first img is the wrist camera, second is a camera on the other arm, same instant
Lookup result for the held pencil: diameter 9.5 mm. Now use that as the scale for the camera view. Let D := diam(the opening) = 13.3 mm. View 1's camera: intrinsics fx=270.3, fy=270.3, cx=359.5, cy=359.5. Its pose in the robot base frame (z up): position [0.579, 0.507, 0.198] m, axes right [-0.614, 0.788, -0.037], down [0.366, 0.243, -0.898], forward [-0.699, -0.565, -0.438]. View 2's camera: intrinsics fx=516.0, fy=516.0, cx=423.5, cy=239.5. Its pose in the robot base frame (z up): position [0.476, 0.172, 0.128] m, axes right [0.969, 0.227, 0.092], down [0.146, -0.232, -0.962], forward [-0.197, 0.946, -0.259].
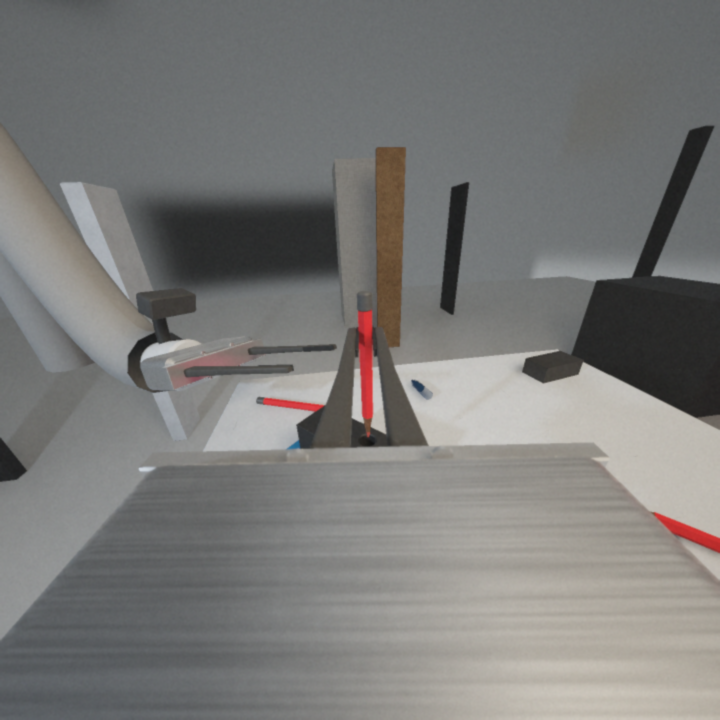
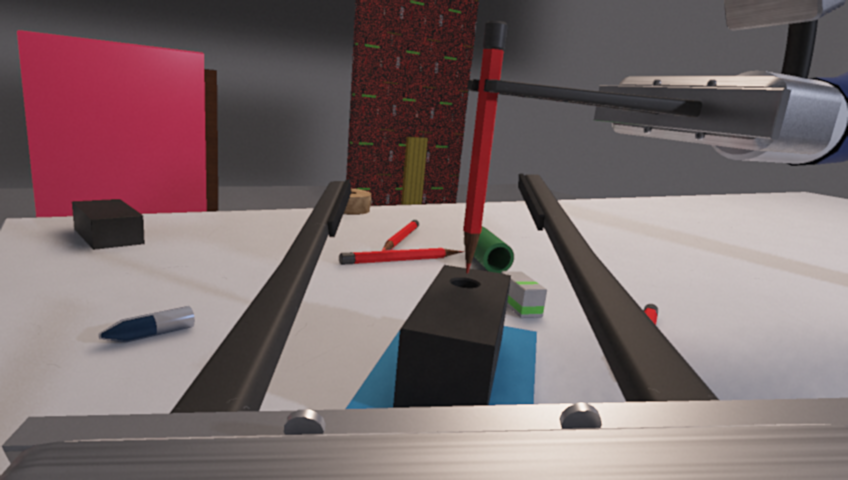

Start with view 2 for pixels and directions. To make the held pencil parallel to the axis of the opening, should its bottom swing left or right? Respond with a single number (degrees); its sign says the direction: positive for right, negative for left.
0
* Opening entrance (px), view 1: (367, 440)
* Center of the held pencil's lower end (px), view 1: (368, 436)
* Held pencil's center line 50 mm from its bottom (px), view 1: (366, 381)
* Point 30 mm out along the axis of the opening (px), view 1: (366, 409)
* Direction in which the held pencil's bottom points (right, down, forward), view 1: [0.03, 0.90, 0.44]
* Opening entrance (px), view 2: (464, 282)
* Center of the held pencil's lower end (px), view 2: (467, 273)
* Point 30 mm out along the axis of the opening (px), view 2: (472, 221)
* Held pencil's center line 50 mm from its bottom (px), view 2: (479, 169)
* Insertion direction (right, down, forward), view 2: [-0.09, 0.96, 0.26]
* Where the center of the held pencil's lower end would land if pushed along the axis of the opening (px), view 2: (466, 282)
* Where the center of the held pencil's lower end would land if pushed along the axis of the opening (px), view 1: (368, 440)
